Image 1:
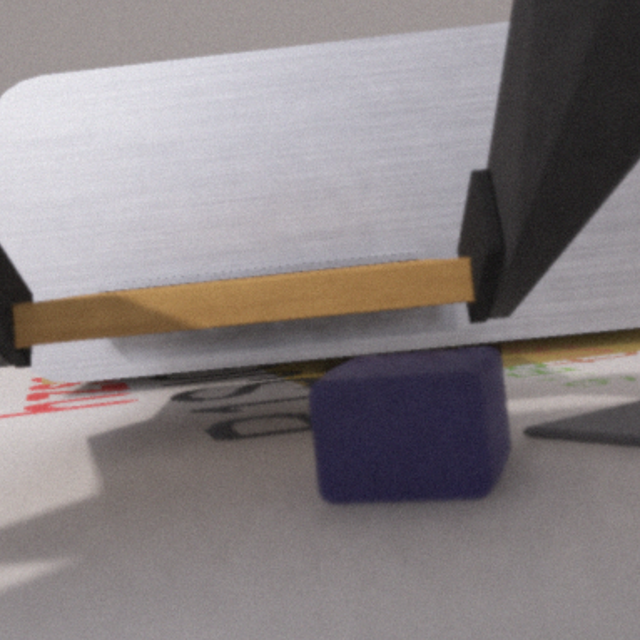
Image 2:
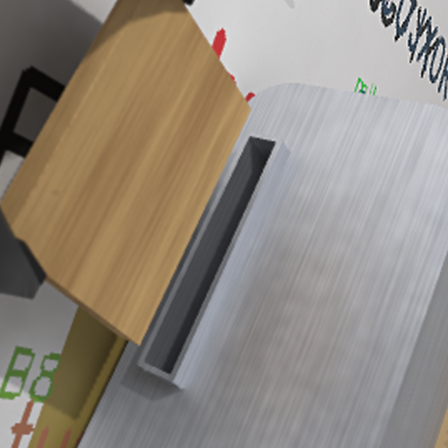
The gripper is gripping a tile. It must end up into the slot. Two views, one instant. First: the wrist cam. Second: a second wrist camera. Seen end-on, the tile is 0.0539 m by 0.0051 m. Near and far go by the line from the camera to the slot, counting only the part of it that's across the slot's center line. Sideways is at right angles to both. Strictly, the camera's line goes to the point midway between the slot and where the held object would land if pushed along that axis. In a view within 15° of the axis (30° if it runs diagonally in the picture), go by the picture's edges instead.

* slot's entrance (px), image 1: (260, 295)
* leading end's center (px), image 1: (256, 292)
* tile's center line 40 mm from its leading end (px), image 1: (243, 301)
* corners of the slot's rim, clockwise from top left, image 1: (98, 291), (420, 258), (424, 298), (102, 331)
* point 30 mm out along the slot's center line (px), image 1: (251, 301)
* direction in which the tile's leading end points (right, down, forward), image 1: [0.06, 0.00, 1.00]
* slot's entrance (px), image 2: (212, 247)
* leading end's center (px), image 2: (188, 217)
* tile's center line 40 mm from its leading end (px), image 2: (95, 113)
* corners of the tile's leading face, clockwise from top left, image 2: (231, 105), (251, 109), (139, 346), (119, 336)
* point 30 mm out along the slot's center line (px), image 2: (154, 181)
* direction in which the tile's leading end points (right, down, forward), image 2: [0.48, 0.55, 0.68]
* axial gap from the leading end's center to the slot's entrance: 15.0 mm
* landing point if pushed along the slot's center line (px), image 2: (215, 248)
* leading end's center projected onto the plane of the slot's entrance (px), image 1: (260, 290)

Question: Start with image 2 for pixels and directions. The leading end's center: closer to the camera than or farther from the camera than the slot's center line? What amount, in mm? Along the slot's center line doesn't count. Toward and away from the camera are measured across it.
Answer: closer, 0.8 mm

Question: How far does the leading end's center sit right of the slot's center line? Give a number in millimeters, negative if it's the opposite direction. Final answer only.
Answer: +0.3
